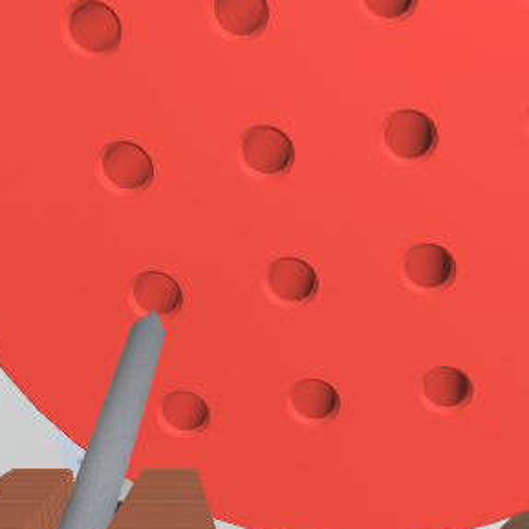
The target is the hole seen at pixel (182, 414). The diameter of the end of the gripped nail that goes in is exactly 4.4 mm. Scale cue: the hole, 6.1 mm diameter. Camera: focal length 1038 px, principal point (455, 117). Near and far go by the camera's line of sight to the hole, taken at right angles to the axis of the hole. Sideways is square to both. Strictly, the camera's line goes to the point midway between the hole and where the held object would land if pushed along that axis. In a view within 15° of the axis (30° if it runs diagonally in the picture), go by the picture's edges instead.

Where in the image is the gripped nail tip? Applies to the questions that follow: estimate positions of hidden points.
(154, 312)

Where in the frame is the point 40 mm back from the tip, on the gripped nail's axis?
(98, 484)

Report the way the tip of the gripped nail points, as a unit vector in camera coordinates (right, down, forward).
[-0.15, -0.23, 0.96]

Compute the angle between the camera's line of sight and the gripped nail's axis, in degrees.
25°

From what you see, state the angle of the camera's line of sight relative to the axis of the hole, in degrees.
37°

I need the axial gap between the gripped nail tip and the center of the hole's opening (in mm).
0 mm

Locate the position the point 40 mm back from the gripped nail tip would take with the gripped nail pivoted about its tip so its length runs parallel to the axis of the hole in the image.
(26, 517)

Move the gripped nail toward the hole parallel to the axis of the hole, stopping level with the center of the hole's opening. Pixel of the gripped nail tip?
(154, 312)

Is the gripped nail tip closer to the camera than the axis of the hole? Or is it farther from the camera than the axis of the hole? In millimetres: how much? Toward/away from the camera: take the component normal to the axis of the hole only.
Closer, 13 mm

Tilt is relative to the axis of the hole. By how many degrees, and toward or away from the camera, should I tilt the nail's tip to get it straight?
9 degrees, toward the camera.

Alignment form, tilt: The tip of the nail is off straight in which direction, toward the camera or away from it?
The tip is off straight by 9° away from the camera.

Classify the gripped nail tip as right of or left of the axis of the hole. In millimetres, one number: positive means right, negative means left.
-10

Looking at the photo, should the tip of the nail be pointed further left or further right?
It should be pointed further right.
